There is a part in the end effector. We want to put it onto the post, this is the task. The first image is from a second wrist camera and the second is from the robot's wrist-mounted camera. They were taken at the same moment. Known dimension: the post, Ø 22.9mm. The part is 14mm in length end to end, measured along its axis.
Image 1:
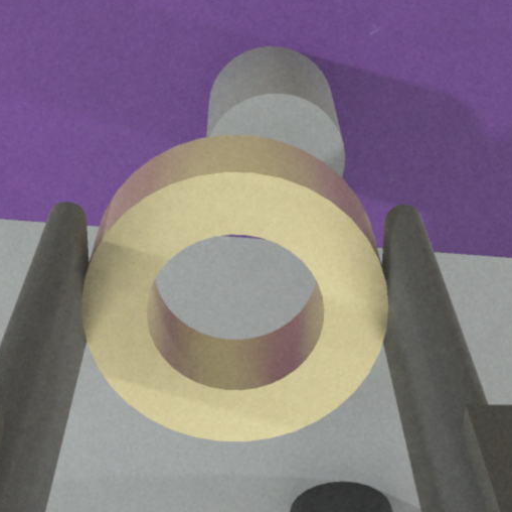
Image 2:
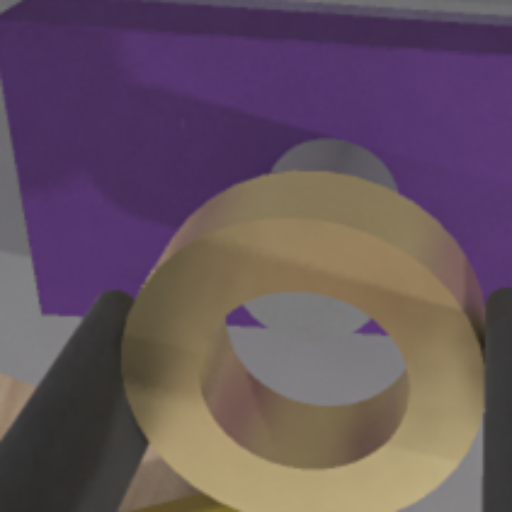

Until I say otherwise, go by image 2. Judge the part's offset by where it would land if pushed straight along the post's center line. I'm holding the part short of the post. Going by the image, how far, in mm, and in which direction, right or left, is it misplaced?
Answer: 3.7 mm, right
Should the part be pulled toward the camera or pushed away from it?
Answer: pushed
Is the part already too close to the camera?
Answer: Yes
